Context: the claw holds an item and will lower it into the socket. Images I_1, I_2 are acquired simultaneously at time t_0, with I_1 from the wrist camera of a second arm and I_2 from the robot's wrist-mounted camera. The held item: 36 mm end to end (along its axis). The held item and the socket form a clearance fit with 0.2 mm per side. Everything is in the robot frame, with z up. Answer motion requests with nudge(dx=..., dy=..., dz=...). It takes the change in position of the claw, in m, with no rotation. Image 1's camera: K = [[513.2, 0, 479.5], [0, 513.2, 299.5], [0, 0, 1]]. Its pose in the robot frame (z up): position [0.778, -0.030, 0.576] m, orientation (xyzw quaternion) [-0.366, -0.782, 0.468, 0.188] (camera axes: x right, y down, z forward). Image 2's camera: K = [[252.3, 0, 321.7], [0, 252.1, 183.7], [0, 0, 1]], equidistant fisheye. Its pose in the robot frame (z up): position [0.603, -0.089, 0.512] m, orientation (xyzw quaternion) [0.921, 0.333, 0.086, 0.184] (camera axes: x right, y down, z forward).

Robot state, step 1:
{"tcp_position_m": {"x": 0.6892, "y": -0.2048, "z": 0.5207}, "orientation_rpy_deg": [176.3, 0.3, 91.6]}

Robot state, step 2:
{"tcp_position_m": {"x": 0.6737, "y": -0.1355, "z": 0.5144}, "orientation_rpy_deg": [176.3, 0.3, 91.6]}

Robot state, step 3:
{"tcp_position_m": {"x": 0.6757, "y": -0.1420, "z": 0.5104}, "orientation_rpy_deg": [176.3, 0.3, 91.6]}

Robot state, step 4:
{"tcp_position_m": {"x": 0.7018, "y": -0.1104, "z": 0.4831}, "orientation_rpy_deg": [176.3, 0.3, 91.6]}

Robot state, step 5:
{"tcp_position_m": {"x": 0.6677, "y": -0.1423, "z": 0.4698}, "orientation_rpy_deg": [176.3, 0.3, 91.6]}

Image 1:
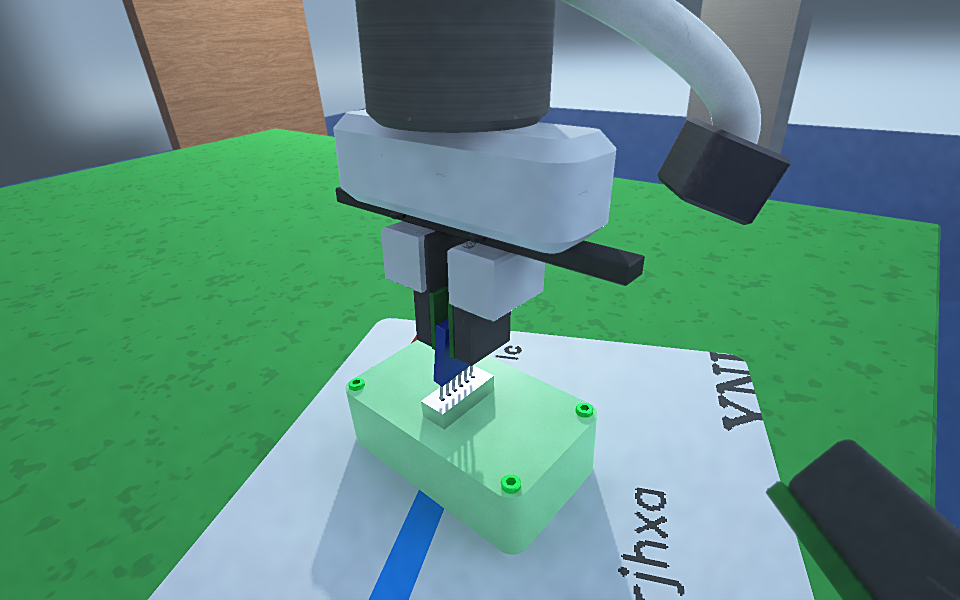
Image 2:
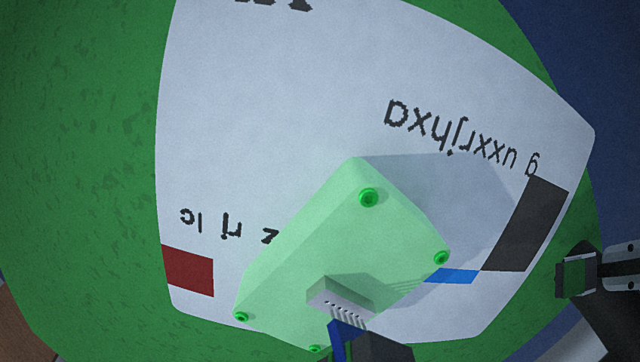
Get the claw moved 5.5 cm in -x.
nudge(dx=-0.0550, dy=0.0000, dz=0.0000)
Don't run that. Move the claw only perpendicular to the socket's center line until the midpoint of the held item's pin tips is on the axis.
nudge(dx=-0.0015, dy=-0.0004, dz=0.0000)
